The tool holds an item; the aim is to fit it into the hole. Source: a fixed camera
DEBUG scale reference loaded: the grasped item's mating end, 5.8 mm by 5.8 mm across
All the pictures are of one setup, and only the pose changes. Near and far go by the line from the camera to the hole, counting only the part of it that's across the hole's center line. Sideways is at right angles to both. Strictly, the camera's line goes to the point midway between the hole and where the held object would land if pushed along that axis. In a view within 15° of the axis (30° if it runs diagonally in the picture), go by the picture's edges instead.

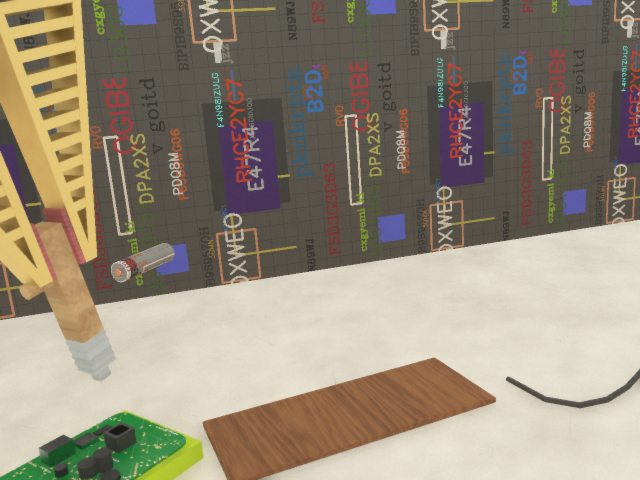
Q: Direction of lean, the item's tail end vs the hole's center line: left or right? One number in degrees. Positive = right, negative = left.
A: -10
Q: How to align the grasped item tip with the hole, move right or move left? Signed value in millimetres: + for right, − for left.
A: 3
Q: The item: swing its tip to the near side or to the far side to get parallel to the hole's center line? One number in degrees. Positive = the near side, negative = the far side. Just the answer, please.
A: 6
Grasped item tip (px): (102, 376)

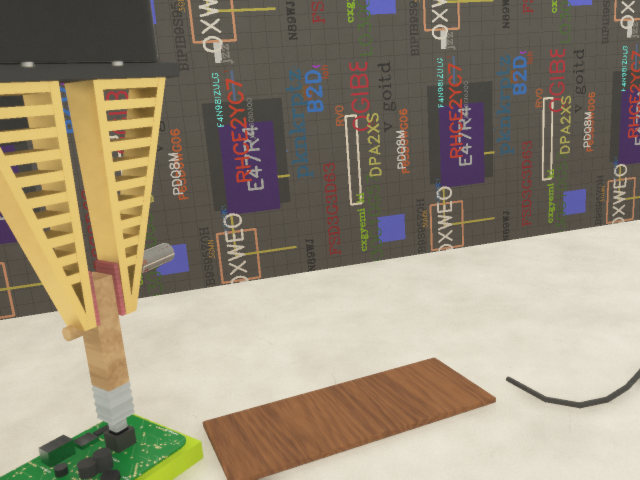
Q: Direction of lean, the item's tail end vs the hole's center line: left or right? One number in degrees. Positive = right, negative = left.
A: 0
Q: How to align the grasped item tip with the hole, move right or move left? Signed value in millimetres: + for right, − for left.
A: 0
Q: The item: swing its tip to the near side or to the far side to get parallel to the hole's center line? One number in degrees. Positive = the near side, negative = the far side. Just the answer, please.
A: 0
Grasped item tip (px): (118, 427)

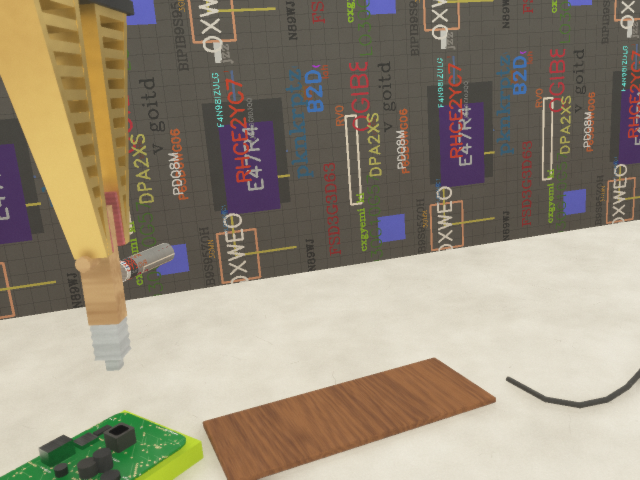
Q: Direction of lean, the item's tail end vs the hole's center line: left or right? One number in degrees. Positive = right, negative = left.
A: 1
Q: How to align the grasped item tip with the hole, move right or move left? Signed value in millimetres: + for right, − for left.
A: -3
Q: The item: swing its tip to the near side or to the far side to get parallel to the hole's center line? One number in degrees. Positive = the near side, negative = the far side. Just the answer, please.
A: -1
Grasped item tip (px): (115, 367)
